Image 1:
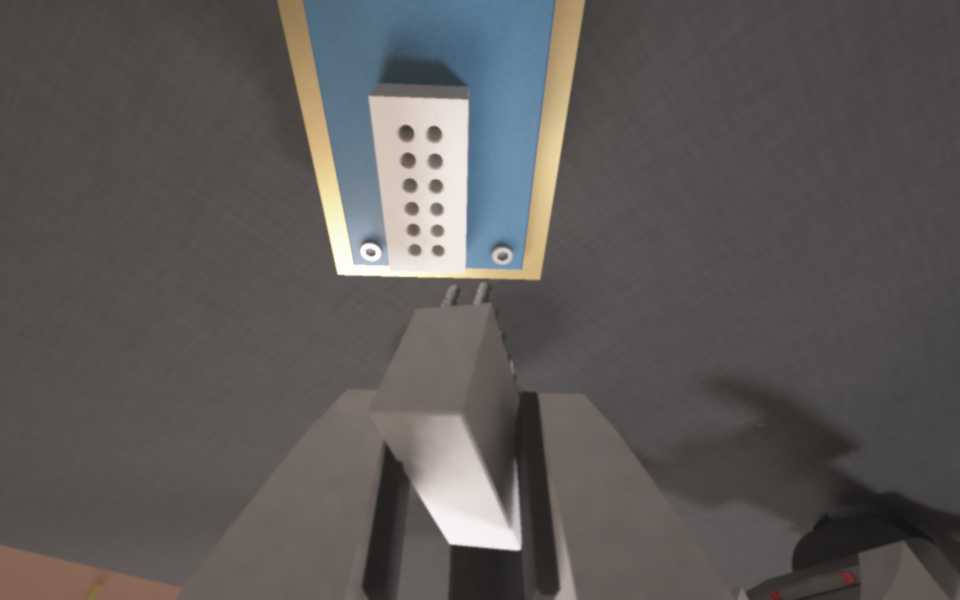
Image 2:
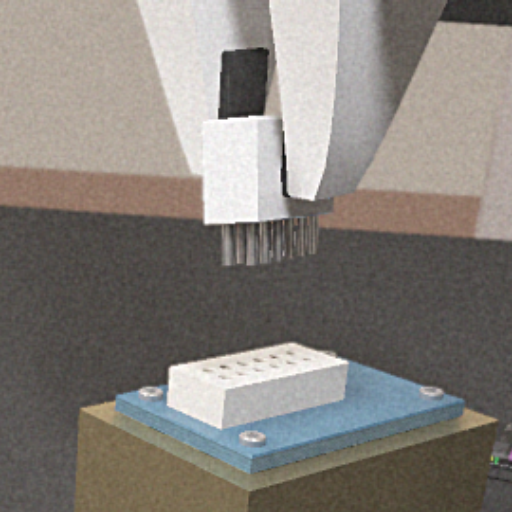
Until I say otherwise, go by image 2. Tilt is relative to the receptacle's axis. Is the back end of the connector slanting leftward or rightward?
It slants leftward.

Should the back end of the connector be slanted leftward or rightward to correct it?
It should be slanted rightward.

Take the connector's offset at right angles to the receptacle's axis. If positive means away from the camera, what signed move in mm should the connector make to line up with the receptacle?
+19.4 mm

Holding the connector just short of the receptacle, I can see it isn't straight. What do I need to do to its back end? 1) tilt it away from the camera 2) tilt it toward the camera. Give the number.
2
